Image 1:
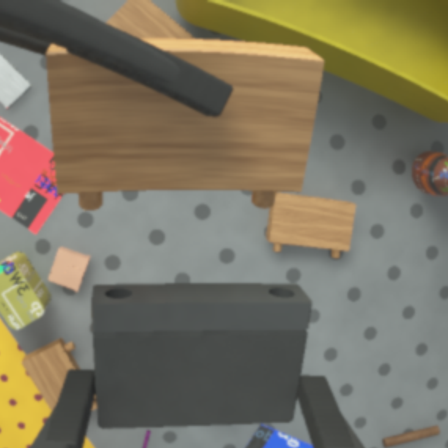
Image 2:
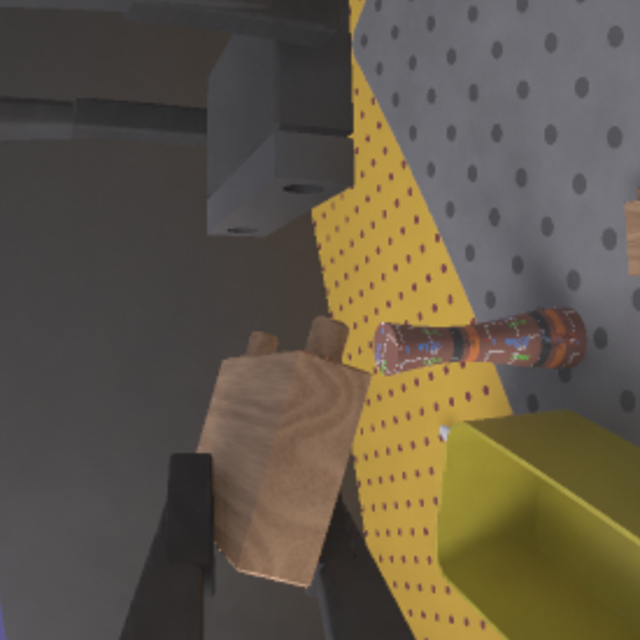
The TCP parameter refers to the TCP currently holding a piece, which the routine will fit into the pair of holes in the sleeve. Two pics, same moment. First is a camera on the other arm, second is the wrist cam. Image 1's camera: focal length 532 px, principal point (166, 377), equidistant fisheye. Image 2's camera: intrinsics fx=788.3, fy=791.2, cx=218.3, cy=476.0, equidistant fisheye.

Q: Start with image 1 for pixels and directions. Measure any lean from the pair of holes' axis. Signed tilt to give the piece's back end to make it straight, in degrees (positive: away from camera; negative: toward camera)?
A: +16°

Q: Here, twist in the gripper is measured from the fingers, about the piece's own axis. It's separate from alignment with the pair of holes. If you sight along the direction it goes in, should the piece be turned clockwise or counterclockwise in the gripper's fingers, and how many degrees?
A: Counterclockwise, 10 degrees

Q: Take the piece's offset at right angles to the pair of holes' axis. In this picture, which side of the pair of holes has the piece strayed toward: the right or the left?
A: It has strayed toward the left.

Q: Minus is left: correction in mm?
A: 6.9 mm

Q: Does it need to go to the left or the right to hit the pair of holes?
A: right

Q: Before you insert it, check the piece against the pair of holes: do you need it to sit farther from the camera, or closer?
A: Closer

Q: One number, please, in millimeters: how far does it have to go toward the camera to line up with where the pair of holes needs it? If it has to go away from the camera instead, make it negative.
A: +2.3 mm

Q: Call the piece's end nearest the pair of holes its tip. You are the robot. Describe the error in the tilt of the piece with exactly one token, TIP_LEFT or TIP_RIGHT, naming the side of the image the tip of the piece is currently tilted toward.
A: TIP_LEFT
